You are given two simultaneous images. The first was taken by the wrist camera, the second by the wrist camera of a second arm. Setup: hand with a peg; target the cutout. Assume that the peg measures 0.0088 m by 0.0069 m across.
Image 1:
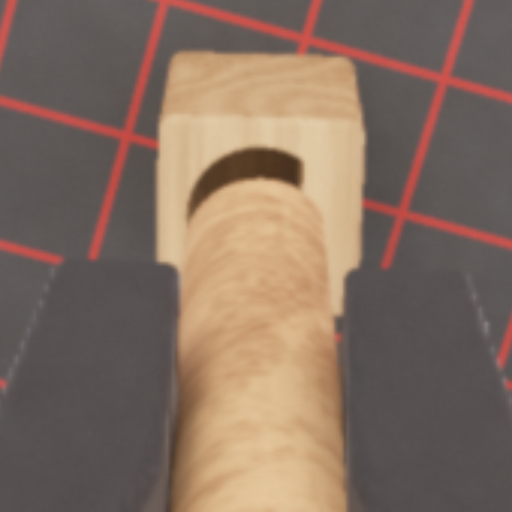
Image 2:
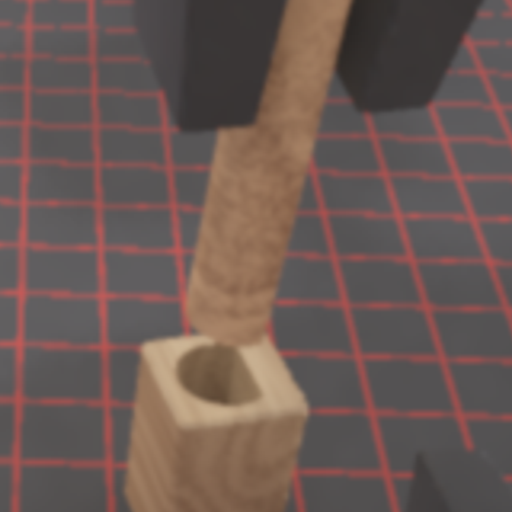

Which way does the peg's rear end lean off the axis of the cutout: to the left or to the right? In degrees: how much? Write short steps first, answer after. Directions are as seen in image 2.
Tip at [234, 315]
20 mm back along its center line: [278, 123]
If it were straight, that would be at [269, 114]
The difference has a component of 10.9 px to the right
At about 12.89 px/mm, that's 10.9 / 12.89 = 0.8 mm
Its rear end leans asin(0.8 / 20) = 2° that way, so its tip points to the left
Final answer: 2° right
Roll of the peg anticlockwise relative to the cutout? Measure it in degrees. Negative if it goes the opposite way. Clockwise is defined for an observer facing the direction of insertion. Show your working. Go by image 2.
Across its tip, its midline runs from [195, 310] to [273, 321]
Matched to the cutout, that would run from [197, 320] to [270, 311]
So it's rolled about 21° clockwise
Final answer: -21
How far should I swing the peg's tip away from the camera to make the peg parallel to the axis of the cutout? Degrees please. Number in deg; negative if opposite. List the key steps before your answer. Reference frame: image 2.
Tip at [234, 315]
20 mm back along its center line: [278, 123]
If it were straight, that would be at [269, 114]
The difference has a component of 7.4 px nearer to the camera
At about 6.47 px/mm, that's 7.4 / 6.47 = 1.1 mm
Its rear end leans asin(1.1 / 20) = 3° that way, so its tip points further from the camera
Final answer: -3
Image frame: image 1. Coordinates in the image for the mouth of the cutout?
[259, 218]
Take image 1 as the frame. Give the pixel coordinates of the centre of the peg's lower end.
[259, 249]
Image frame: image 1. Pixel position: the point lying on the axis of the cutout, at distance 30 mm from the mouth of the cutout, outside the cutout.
[258, 373]
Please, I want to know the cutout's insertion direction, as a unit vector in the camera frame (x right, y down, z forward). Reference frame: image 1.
[-0.01, -0.30, 0.95]
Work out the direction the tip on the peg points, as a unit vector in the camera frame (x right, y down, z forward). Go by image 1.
[-0.02, -0.37, 0.93]
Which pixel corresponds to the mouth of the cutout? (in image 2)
[223, 373]
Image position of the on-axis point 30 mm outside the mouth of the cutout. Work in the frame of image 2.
[275, 76]
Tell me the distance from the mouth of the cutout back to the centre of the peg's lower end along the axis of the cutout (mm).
6.8
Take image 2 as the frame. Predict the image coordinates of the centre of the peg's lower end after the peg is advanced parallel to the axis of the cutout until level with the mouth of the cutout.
[224, 374]
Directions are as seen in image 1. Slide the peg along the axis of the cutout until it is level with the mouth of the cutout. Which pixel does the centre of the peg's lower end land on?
[259, 219]
